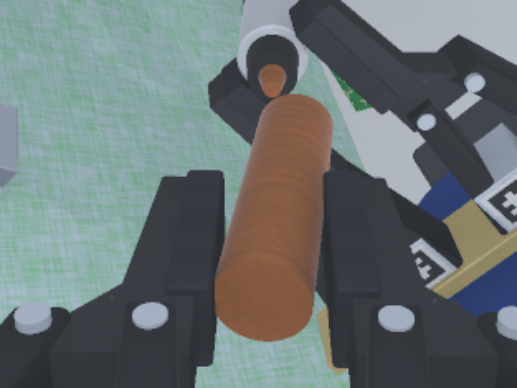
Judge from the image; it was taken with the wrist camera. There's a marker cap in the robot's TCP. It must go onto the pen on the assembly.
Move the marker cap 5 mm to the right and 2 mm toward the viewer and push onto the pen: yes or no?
No. That move goes the wrong way. Tilt the marker cap's rear end 7° to the right and 2° toward the viewer, pivoting on its leading end. Move the marker cap 5 mm to the left and 2 mm toward the viewer. Then push it straight on.
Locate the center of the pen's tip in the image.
[272, 89]
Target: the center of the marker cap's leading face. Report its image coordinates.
[296, 126]
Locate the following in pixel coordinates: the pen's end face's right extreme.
[280, 89]
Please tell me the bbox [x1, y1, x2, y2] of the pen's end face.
[263, 81, 280, 97]
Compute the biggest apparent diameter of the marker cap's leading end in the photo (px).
75 px
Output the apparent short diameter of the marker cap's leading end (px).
64 px
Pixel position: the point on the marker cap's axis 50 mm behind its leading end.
[263, 292]
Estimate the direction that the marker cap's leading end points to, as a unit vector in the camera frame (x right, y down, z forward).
[0.14, -0.43, 0.89]
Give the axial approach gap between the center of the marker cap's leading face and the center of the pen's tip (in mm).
13 mm
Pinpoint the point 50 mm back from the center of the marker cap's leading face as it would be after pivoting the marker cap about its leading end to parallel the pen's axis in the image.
[304, 281]
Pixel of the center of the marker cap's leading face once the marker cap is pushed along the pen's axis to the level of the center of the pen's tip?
[294, 99]
